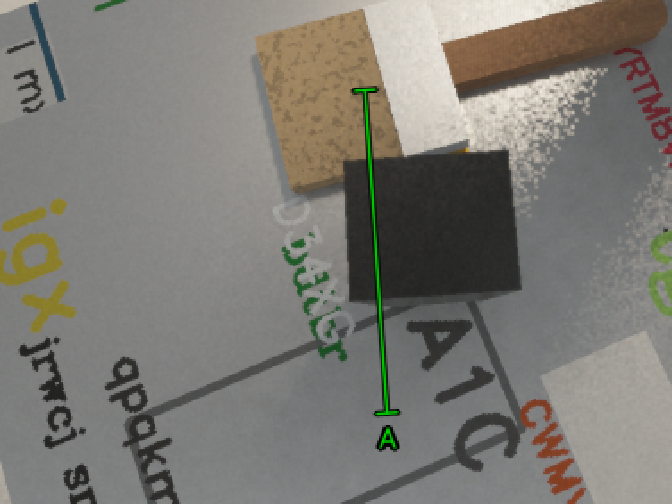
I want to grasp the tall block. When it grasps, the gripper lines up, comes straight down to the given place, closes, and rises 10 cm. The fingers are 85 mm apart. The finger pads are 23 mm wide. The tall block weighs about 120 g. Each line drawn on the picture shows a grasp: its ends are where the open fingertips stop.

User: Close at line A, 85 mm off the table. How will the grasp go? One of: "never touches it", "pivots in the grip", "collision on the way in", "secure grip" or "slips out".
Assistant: secure grip
